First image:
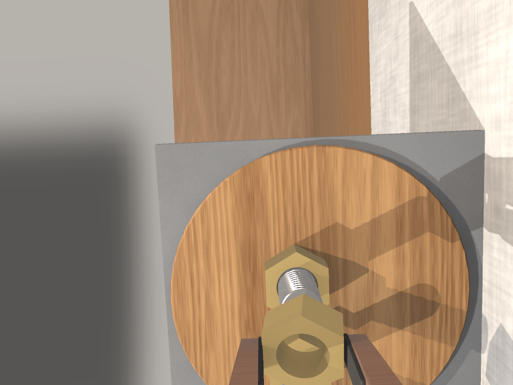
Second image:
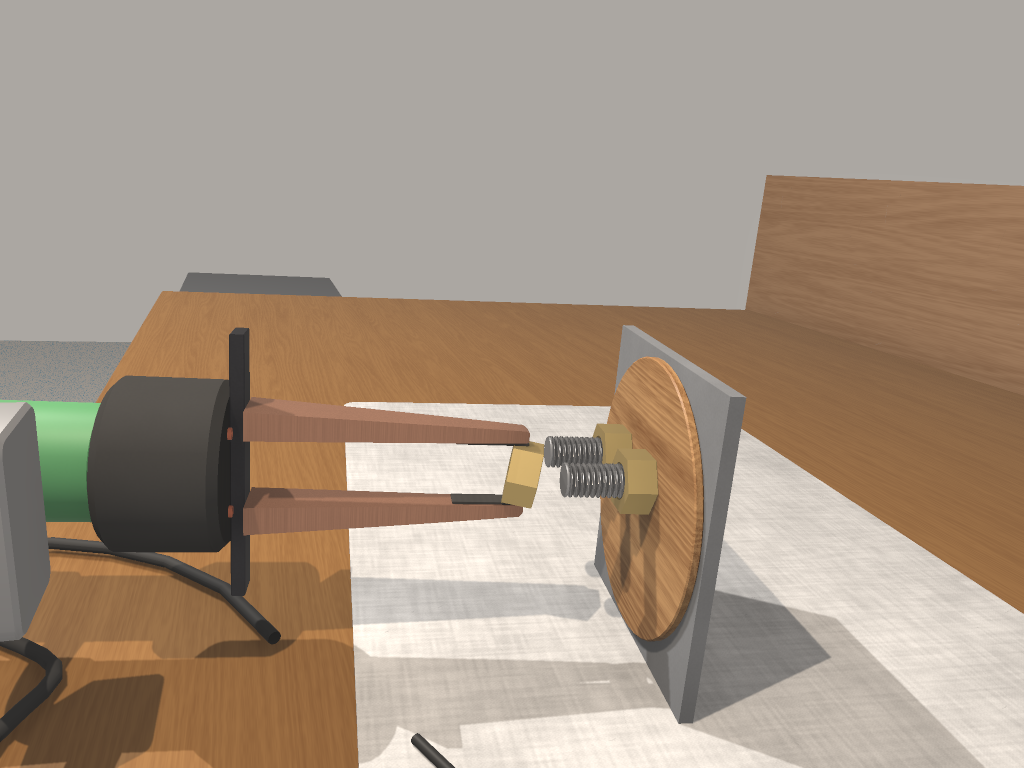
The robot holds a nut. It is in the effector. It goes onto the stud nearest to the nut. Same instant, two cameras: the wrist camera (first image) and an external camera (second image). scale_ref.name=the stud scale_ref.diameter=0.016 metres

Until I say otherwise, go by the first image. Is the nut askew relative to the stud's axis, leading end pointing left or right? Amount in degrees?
right, 9°
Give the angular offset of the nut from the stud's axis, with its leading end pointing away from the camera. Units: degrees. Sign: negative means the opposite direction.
-10
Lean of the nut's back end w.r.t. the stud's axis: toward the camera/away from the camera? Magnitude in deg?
away, 10°
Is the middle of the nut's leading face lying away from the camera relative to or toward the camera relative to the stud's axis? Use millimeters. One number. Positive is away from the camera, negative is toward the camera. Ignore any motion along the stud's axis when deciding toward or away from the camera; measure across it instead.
3.2
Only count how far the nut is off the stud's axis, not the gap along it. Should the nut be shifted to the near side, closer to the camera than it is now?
Yes
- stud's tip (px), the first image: [302, 310]
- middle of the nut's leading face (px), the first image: [304, 331]
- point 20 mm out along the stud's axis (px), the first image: [307, 332]
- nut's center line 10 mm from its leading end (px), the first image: [303, 349]
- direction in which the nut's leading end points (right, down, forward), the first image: [0.13, -0.35, 0.93]
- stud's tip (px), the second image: [563, 479]
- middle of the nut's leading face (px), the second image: [537, 476]
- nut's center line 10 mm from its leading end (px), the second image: [516, 471]
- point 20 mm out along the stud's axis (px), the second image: [519, 479]
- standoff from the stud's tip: 11.0 mm
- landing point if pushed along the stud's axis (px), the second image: [561, 476]
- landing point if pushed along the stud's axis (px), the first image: [302, 318]
